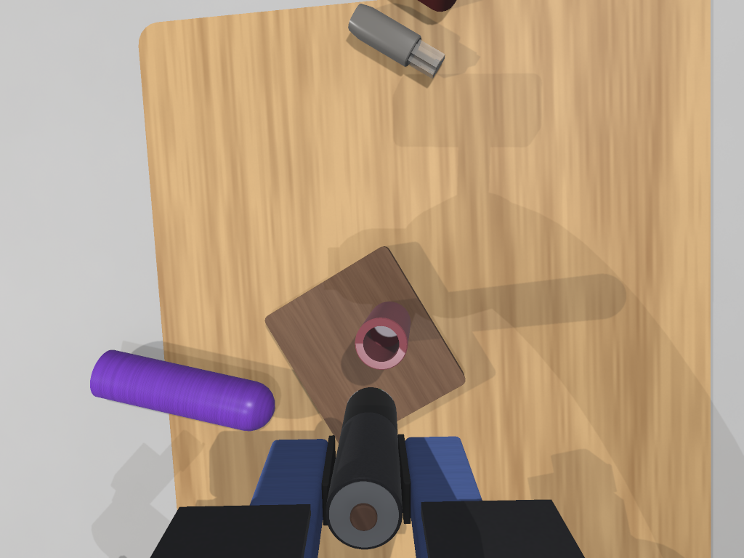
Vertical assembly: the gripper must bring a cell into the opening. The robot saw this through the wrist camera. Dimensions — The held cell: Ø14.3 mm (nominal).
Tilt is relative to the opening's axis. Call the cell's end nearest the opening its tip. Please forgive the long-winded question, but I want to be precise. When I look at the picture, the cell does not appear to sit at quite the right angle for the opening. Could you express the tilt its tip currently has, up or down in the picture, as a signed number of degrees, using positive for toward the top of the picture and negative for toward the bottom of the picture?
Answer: +2°
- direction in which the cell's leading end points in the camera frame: [0.02, -0.12, 0.99]
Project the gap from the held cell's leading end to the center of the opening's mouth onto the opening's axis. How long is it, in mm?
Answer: Unclear when looking along the axis: roughly 53 to 75 mm. A look from the side would help.
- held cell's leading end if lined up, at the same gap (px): [360, 396]
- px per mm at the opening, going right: 2.4
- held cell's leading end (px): [371, 411]
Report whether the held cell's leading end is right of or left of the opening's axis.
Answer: right
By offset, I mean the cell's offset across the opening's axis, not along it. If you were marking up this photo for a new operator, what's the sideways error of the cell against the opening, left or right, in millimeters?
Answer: Right, 3.0 mm
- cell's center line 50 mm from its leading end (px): [363, 514]
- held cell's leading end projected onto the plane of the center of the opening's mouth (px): [388, 353]
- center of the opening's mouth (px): [381, 344]
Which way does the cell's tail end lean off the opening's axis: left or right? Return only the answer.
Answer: right
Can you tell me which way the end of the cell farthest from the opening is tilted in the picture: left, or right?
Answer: Right
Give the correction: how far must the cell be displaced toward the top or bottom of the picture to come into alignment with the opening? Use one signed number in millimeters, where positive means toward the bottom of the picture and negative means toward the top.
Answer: -4.2 mm
